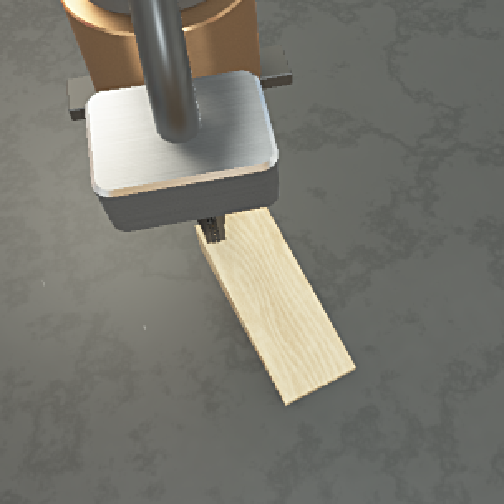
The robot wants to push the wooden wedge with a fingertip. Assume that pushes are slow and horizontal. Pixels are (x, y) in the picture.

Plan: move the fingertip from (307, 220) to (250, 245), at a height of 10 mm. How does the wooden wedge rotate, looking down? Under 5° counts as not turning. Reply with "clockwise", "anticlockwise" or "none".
anticlockwise

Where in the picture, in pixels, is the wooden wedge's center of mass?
(261, 279)

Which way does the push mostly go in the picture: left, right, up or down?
left
